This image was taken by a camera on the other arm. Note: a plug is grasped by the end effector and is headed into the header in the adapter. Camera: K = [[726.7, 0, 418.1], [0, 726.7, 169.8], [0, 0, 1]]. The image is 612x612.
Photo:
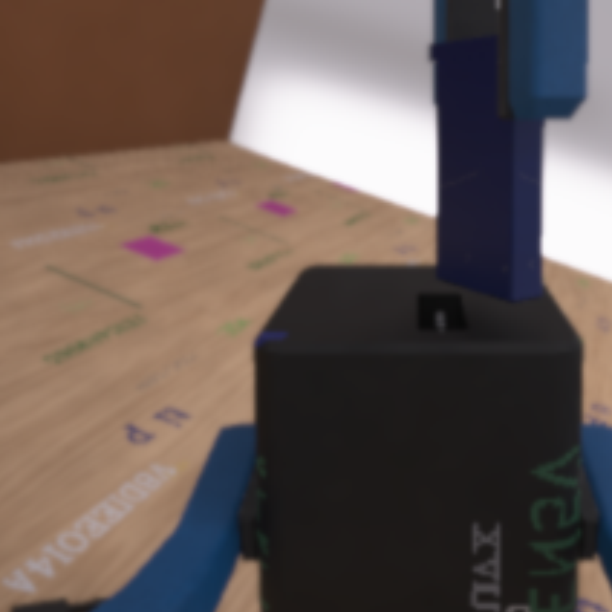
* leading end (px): [486, 288]
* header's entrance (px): [440, 310]
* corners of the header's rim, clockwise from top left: [417, 293], [461, 293], [469, 330], [416, 330]
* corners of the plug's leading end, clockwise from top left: [433, 279], [465, 274], [544, 297], [511, 304]
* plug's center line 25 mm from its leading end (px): [487, 52]
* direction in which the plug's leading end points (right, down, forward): [0.00, 1.00, 0.07]
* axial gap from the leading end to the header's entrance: 2.4 mm
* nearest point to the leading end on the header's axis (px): [440, 288]
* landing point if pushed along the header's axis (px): [486, 310]
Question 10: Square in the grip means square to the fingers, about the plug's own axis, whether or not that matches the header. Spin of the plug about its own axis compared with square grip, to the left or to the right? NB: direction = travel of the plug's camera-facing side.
right
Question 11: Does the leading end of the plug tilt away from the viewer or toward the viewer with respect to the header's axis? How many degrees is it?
toward, 2 degrees
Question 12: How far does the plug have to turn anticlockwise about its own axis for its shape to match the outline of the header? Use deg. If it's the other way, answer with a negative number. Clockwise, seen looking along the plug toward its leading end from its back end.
-35
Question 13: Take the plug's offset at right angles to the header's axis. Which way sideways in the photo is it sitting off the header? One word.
right
